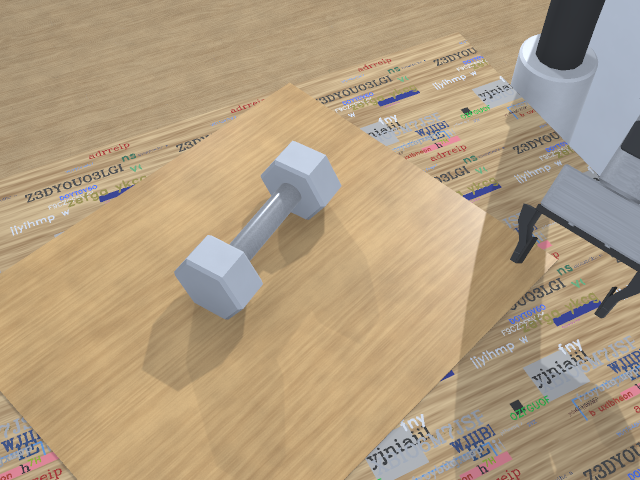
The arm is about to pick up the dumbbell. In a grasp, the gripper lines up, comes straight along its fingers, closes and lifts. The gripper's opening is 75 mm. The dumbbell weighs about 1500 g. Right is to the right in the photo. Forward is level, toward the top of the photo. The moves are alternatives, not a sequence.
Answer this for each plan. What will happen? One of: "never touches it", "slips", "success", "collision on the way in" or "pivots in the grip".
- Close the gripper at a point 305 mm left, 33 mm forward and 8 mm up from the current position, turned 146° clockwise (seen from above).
collision on the way in
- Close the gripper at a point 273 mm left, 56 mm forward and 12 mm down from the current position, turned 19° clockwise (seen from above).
collision on the way in
